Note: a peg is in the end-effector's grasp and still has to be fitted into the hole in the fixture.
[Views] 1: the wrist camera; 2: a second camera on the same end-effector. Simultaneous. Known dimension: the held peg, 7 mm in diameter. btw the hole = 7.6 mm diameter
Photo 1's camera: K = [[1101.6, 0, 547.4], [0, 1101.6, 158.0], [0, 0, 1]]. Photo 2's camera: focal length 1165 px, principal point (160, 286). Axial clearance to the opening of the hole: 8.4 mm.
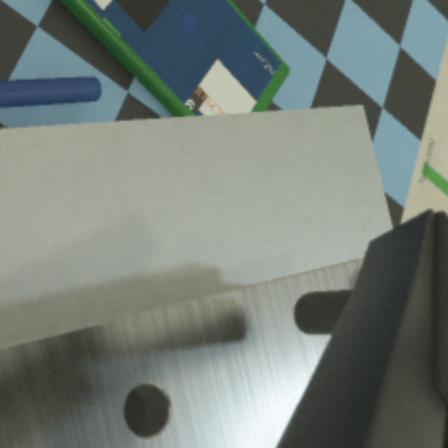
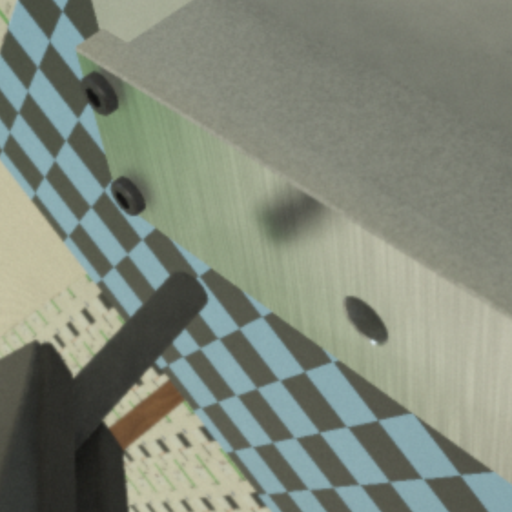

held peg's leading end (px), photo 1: (312, 313)
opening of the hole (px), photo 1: (148, 410)
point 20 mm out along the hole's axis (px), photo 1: (241, 393)
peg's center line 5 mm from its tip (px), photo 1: (329, 312)
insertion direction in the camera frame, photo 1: [-0.82, 0.23, 0.52]
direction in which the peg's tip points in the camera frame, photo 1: [-0.69, 0.12, 0.72]
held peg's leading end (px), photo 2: (188, 289)
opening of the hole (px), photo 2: (365, 320)
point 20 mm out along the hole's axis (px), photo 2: (255, 413)
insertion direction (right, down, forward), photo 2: [0.75, -0.57, 0.33]
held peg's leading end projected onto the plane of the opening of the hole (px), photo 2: (230, 257)
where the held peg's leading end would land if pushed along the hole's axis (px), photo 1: (276, 321)

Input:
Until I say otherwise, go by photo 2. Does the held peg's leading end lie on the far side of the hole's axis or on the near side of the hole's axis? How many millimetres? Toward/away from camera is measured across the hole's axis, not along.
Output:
21.5 mm to the far side

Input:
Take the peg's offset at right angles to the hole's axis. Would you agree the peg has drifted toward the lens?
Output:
No

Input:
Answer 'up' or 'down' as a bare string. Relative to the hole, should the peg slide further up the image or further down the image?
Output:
down

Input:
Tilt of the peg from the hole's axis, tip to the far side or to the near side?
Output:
far side

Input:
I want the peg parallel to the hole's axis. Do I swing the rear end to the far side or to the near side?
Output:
far side
